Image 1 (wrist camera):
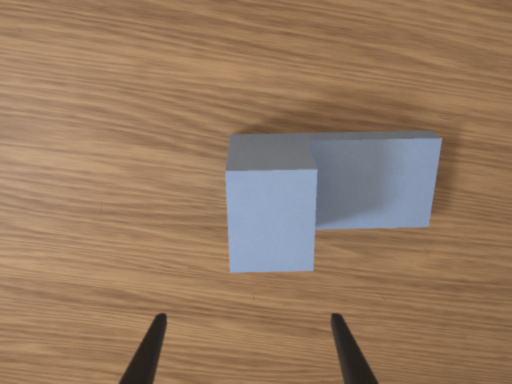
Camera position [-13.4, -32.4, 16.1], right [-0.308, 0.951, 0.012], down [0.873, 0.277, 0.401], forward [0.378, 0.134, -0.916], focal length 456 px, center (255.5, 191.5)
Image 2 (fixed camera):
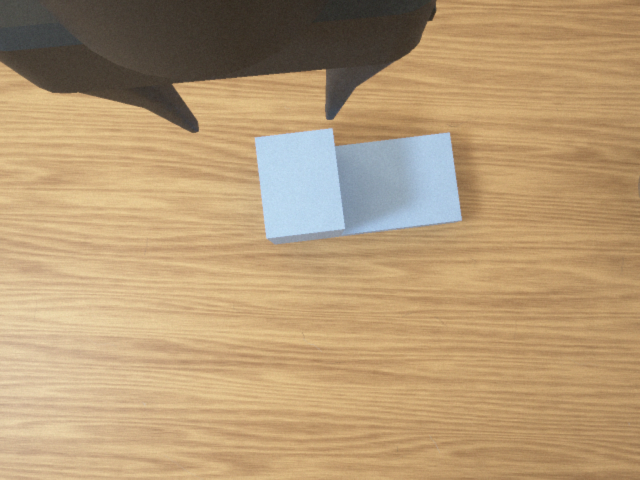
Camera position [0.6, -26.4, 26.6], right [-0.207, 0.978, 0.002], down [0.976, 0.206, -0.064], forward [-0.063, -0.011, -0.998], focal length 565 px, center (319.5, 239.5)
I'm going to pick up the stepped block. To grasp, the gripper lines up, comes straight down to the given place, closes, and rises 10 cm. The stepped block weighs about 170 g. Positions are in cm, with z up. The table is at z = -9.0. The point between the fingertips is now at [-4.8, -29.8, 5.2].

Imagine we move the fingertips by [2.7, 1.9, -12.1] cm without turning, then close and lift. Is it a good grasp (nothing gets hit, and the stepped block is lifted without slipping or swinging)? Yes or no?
Yes

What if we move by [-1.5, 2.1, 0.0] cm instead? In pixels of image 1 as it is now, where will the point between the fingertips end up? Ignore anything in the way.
[334, 296]

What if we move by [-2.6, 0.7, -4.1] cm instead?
[289, 193]

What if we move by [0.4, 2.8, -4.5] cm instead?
[313, 270]

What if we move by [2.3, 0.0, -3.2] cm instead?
[230, 309]

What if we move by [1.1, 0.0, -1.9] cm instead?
[239, 307]

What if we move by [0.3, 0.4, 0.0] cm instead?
[257, 329]

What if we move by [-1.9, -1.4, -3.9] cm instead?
[227, 195]

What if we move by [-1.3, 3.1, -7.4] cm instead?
[324, 205]
